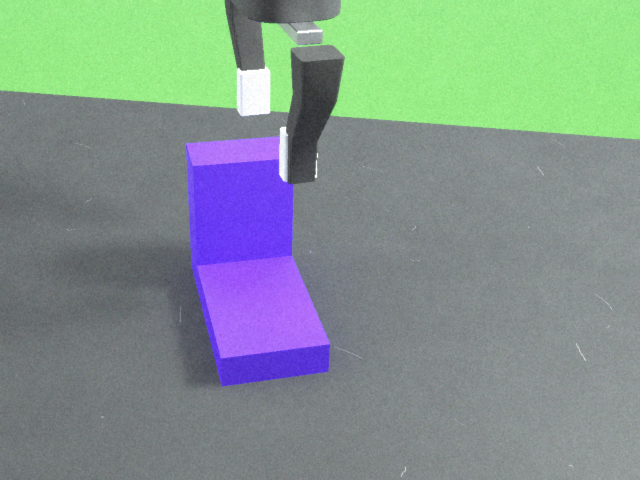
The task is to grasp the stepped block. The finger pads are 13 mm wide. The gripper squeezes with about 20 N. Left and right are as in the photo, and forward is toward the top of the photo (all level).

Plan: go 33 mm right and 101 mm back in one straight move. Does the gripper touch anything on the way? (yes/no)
no
